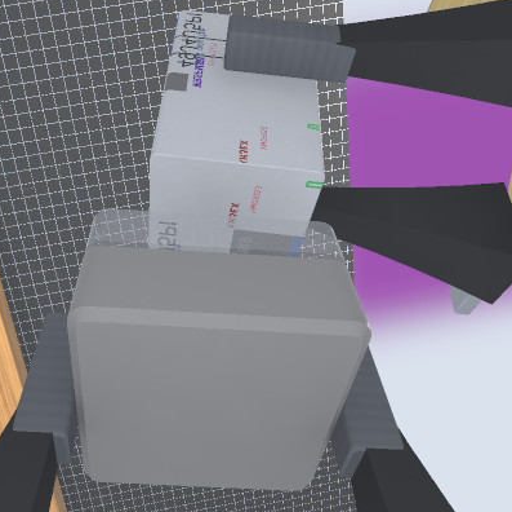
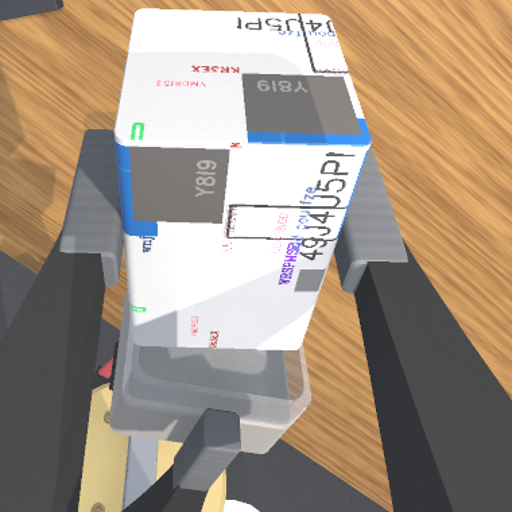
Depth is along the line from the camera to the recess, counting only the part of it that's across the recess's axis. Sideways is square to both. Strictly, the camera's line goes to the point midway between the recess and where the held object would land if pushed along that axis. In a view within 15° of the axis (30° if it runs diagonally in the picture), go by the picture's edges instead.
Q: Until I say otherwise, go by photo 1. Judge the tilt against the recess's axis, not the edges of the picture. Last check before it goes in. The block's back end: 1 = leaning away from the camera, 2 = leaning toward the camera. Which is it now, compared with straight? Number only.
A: 2

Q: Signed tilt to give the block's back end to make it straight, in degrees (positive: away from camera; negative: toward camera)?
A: +14°

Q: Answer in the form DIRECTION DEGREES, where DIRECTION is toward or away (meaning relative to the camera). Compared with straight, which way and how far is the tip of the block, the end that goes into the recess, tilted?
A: away 14

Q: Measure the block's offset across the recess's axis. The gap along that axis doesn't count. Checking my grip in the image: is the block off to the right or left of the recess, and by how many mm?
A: Right, 6.1 mm

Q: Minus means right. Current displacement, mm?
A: -6.1 mm

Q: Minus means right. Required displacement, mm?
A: 6.1 mm

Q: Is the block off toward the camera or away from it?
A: toward

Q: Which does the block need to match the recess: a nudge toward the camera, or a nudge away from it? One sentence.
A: It needs a nudge away from the camera.

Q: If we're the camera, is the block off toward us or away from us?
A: toward us

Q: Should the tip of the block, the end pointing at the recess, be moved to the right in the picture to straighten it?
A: Yes

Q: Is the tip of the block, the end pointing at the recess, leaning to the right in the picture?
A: No
